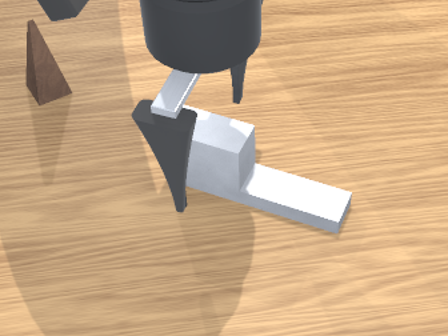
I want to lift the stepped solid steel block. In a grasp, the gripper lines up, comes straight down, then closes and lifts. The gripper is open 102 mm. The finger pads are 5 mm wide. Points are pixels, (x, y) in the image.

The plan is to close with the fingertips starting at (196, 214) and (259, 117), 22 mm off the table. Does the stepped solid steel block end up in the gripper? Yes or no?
Yes
